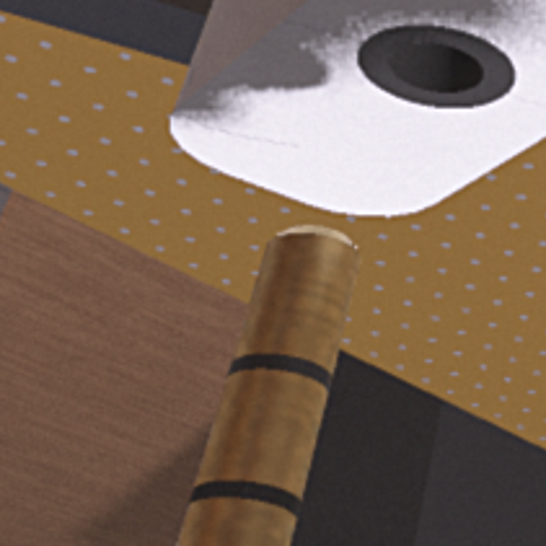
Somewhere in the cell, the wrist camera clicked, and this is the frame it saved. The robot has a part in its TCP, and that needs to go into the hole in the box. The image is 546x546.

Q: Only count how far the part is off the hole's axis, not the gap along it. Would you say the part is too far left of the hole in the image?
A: Yes
